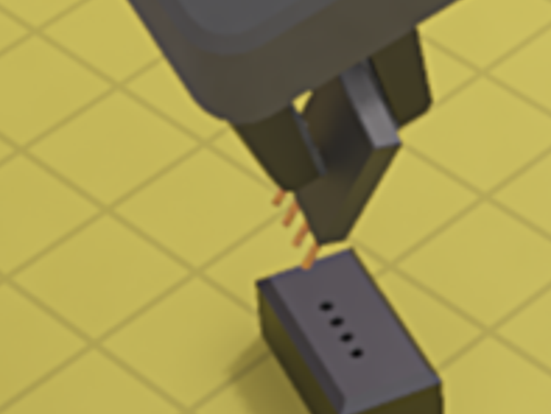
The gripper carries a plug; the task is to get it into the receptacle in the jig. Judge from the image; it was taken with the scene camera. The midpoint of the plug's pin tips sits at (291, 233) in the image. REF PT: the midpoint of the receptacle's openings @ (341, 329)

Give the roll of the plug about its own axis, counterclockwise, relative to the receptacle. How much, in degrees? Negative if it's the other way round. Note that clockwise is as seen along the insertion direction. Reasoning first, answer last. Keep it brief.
Across its tip, its midline runs from (274, 199) to (307, 268)
Matched to the receptacle, that would run from (276, 198) to (306, 268)
So it's rolled about 2° counterclockwise
Answer: +2
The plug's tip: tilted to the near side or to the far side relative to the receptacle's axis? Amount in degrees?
13° to the far side
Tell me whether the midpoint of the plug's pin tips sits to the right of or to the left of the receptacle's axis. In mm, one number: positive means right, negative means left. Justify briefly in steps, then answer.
Tip at (291, 233), receptacle at (341, 329)
Gap along the axis ≈ 19.3 mm
Pushed straight in, it lands at (300, 332)
Its miss has a component of 40.9 px left
Scale that way ≈ 7.02 px/mm
Offset = 40.9 / 7.02 = 5.8 mm
Answer: -5.8
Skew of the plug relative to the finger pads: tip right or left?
Left
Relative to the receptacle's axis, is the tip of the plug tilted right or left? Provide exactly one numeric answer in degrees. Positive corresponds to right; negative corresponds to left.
-21
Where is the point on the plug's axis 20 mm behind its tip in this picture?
(336, 152)
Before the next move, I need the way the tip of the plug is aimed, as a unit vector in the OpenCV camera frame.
[-0.30, 0.56, 0.77]
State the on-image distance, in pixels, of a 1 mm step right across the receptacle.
7.0
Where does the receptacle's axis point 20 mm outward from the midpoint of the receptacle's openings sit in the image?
(332, 226)
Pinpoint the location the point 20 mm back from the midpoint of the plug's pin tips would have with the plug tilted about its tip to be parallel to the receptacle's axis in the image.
(280, 125)
